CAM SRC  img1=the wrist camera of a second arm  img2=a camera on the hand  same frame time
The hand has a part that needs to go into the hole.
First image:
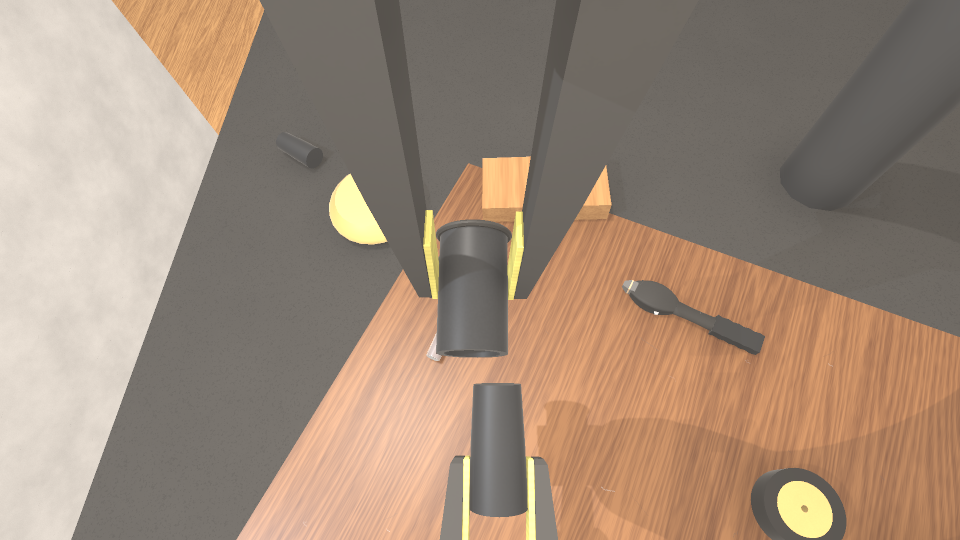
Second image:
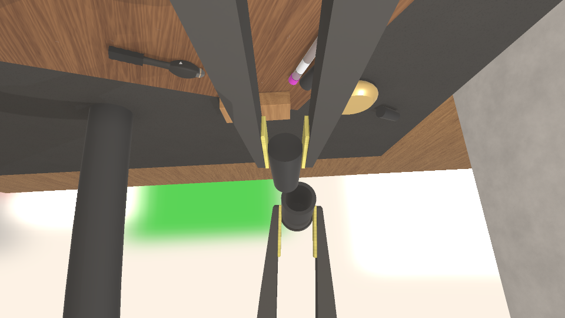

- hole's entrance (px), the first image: (472, 353)
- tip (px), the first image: (497, 384)
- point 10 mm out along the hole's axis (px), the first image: (471, 384)
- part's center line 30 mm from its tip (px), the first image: (498, 477)
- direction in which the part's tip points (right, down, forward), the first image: [0.00, -0.99, 0.17]
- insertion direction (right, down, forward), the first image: [0.01, -0.96, 0.28]
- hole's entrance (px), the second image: (298, 197)
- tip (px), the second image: (286, 181)
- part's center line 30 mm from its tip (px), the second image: (285, 156)
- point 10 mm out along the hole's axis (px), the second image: (299, 192)
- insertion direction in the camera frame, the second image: [0.02, 0.44, 0.90]
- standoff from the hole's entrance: 9.2 mm
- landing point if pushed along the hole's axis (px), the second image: (286, 186)
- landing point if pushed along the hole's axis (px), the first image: (497, 356)

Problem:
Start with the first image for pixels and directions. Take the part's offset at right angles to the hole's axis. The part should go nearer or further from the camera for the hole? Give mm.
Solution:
Nearer, 8.1 mm.

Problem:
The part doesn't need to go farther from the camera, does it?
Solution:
No, it doesn't.

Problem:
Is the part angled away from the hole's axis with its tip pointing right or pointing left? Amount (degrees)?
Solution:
left, 1°

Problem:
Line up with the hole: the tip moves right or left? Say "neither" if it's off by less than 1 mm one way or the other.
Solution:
left

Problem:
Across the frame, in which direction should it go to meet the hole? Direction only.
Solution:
left

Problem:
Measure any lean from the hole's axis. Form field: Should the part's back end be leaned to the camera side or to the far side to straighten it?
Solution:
The back end should be leaned 6° to the camera side.

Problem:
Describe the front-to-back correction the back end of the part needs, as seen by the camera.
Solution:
Leaning toward the camera

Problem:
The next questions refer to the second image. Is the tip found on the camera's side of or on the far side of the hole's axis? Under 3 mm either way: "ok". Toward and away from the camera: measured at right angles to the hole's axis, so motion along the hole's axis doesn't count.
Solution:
far side

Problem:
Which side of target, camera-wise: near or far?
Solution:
Far.

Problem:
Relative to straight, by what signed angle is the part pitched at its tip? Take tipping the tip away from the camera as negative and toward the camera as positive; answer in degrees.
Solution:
+6°

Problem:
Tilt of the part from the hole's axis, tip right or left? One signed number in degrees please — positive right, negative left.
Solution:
1

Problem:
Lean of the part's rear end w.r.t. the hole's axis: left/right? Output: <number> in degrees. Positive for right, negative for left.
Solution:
-1
